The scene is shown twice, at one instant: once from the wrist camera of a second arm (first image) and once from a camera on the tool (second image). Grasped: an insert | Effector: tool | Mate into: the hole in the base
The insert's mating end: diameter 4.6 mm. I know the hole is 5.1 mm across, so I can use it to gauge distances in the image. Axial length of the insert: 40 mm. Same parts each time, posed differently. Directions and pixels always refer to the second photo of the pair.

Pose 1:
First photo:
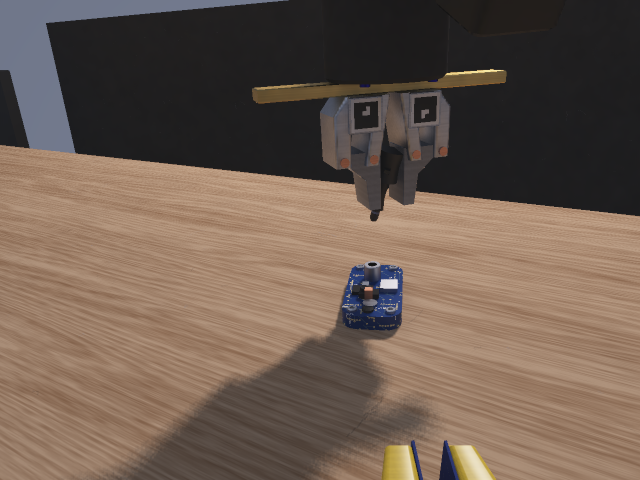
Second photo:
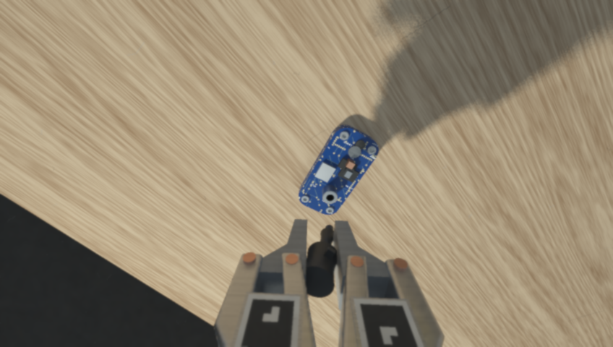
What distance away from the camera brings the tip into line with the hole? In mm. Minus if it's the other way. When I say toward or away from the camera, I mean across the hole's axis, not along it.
-2.3
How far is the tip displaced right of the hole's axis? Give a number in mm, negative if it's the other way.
-2.2
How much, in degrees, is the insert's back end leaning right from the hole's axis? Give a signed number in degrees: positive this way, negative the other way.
-10
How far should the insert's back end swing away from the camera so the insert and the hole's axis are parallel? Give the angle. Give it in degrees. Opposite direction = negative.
11

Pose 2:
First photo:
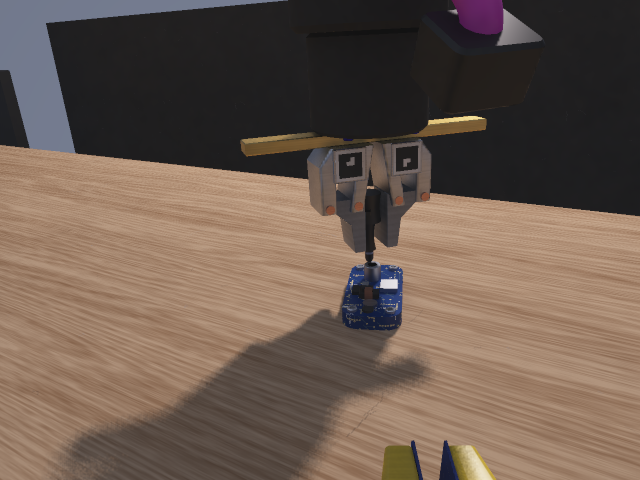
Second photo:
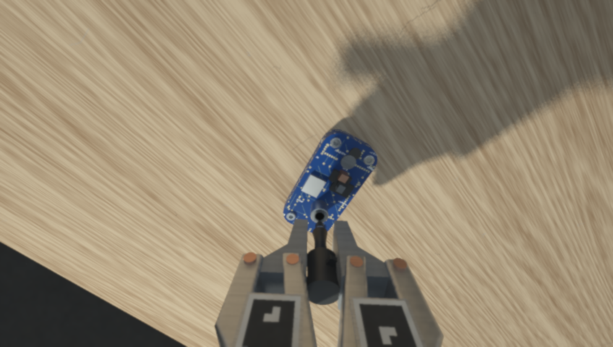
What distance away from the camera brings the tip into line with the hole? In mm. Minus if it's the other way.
-4.1
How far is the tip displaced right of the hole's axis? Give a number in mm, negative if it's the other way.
-0.2
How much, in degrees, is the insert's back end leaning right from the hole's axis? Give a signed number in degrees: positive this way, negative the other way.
0
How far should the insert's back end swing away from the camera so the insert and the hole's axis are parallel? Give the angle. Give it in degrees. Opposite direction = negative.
0

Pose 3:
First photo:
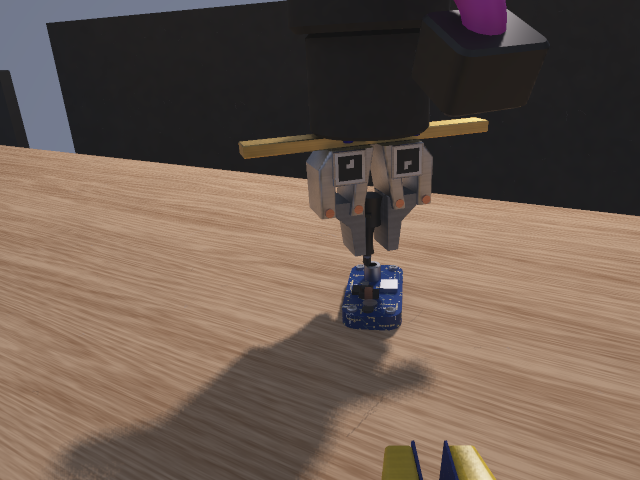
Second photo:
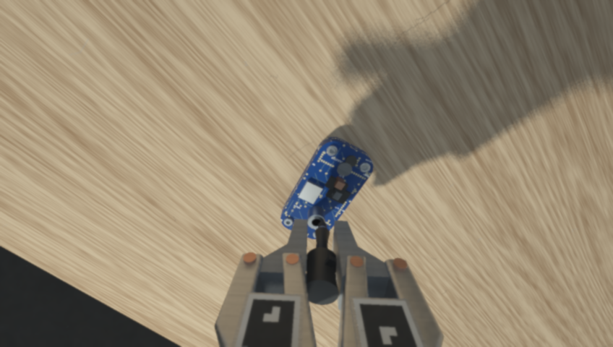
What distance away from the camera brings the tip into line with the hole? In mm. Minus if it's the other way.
-0.4
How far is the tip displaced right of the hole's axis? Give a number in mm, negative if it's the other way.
3.3
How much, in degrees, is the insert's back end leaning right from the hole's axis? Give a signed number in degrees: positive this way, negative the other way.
-3
